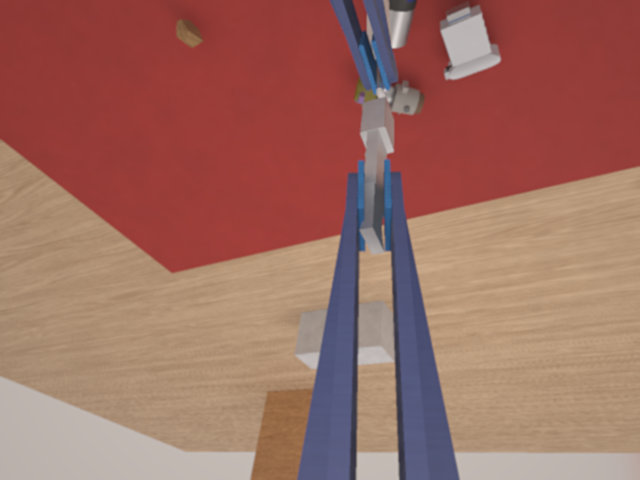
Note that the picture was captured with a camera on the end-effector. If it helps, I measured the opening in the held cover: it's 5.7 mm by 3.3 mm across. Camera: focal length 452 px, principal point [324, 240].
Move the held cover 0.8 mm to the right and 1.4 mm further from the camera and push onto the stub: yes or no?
No. Tilt the held cover's tail end 3 degrees to the right, pivoting on its leading end. Then make that move, and slide it straight on.
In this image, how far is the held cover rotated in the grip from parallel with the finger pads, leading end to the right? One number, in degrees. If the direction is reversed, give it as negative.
3
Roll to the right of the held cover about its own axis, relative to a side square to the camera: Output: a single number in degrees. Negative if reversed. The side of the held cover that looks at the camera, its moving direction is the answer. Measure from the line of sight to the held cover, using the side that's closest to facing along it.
-19
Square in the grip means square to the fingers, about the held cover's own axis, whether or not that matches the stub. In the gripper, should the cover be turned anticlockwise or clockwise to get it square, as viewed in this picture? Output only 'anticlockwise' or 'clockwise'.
clockwise
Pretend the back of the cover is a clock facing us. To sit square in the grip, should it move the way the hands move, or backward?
It should move the way the hands move, 16°.
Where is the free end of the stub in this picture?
[380, 95]
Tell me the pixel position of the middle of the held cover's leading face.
[378, 111]
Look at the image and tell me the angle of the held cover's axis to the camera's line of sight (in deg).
36
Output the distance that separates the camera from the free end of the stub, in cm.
17.3 cm
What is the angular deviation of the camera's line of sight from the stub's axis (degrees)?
33
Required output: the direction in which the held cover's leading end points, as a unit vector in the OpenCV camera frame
[0.10, -0.79, 0.61]
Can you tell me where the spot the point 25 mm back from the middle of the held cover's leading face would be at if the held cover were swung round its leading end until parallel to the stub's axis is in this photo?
[379, 159]
